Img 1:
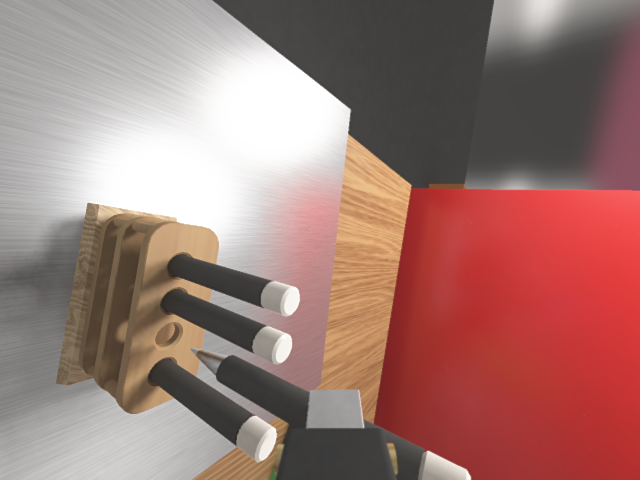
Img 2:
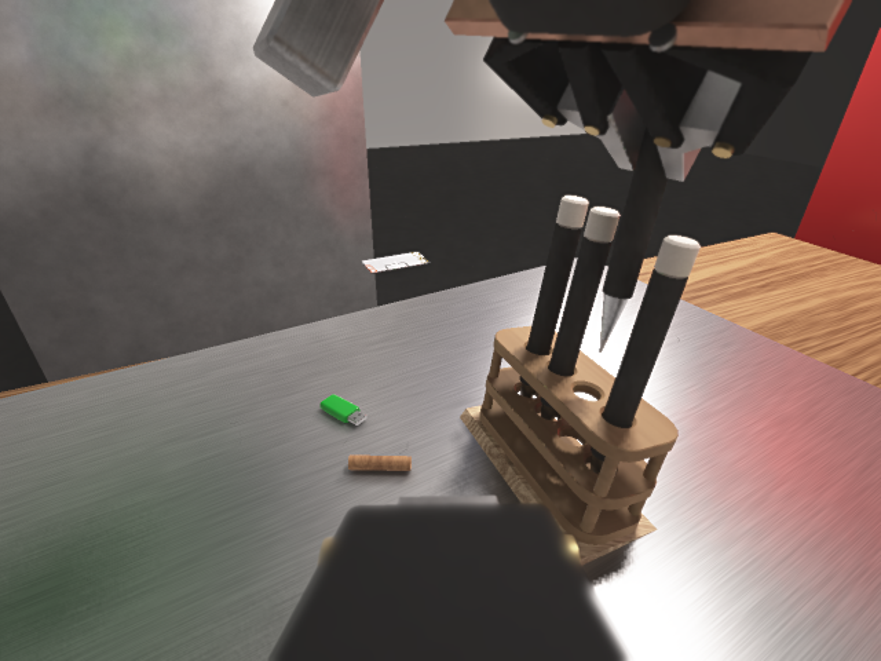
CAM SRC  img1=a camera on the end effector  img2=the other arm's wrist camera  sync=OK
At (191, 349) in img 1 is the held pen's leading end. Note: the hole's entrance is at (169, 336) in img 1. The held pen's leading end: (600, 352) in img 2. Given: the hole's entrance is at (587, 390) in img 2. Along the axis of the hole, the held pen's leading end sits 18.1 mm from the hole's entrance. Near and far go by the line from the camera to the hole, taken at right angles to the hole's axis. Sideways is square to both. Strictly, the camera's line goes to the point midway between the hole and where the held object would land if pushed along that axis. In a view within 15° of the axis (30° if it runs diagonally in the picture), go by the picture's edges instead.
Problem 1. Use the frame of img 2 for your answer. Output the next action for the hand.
It's lined up and straight, so slide it straight in.
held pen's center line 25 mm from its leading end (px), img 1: (227, 368)
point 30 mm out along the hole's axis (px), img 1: (207, 358)
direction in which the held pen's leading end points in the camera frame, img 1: [-0.86, -0.11, 0.49]
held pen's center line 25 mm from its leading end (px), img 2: (617, 293)
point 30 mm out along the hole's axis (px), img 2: (608, 325)
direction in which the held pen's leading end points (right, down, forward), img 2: [-0.10, 0.89, 0.45]
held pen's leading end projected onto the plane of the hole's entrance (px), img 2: (588, 390)
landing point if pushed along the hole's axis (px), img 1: (169, 336)
